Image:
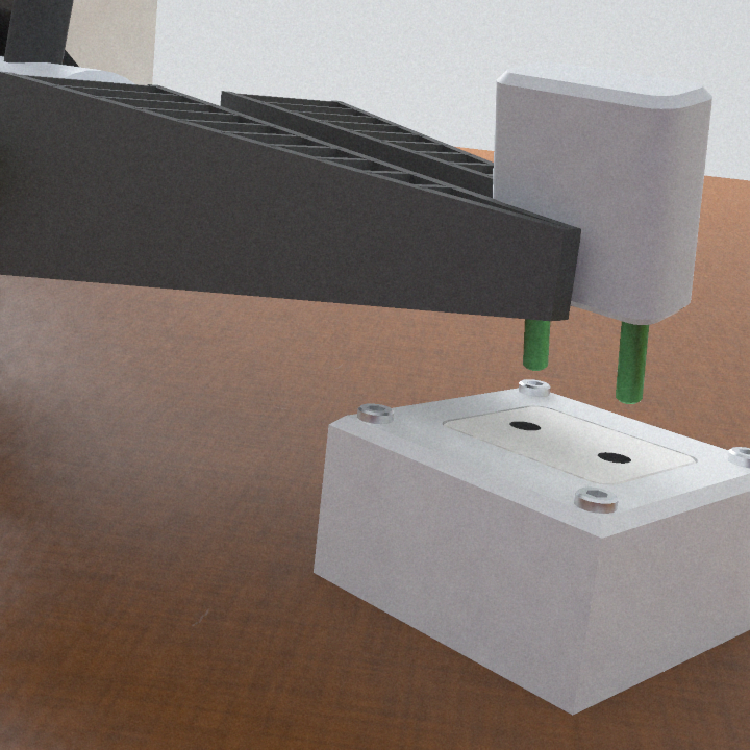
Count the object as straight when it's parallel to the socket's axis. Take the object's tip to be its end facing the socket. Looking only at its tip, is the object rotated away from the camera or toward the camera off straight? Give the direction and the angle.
Away from the camera, 12°

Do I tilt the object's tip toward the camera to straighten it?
Yes.

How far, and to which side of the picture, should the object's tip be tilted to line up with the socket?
4° to the left

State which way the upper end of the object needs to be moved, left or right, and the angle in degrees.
Right, 4 degrees

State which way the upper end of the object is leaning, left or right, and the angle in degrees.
Left, 4 degrees

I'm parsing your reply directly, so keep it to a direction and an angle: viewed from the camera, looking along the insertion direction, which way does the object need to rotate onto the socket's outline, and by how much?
clockwise 2°
